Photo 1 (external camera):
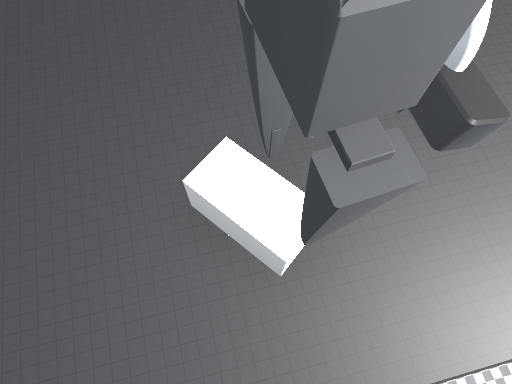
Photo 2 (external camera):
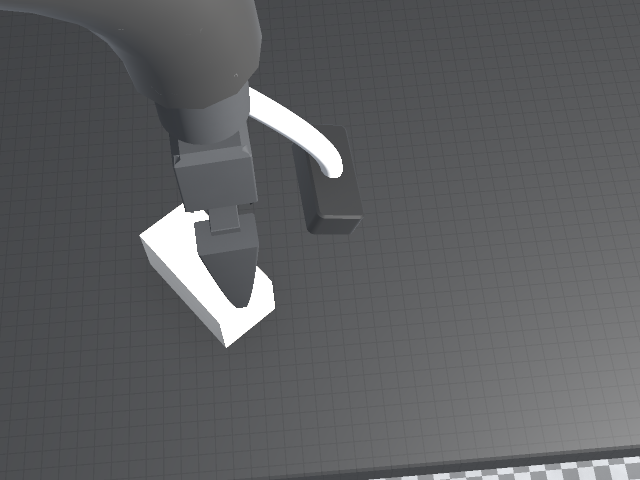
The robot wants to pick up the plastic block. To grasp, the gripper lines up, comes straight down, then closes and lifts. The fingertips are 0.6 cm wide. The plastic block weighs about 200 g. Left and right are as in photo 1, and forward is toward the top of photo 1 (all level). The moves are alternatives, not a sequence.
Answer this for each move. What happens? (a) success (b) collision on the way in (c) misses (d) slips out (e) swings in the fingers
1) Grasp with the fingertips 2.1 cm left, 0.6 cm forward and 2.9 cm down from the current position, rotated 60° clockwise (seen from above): a
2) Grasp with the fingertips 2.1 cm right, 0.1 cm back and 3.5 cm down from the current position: d
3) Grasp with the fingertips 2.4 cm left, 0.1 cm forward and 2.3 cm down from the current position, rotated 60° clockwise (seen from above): a
